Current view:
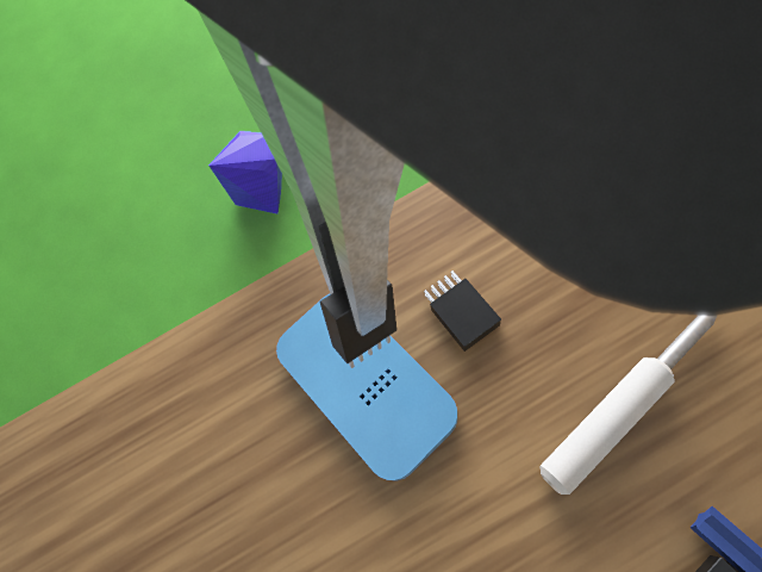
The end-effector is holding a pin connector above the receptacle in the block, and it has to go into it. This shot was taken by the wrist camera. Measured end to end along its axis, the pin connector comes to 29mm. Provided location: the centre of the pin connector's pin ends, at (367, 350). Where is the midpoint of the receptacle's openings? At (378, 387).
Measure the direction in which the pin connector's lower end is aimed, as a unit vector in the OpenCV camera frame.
[0.08, 0.63, 0.77]

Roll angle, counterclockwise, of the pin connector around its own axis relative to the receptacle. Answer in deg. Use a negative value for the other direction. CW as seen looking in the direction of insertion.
-4

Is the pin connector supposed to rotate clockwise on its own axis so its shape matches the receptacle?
no

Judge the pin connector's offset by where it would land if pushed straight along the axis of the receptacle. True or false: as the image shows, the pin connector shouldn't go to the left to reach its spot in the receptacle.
False

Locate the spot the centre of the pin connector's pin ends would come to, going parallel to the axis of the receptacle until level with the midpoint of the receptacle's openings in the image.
(388, 379)

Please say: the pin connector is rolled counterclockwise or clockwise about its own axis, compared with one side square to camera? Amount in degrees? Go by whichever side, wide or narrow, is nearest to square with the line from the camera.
counterclockwise, 26°

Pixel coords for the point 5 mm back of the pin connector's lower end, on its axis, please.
(365, 341)

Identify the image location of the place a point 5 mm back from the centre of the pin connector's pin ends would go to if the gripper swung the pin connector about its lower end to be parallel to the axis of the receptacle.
(364, 346)

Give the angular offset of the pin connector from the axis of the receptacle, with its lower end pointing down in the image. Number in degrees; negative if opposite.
17

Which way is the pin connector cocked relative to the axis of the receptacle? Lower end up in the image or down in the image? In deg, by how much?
down, 17°

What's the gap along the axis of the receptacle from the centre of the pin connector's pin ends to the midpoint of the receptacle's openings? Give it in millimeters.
Unclear when looking along the axis: probably 25 to 47 mm. A side view would help.

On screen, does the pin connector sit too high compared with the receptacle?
Yes
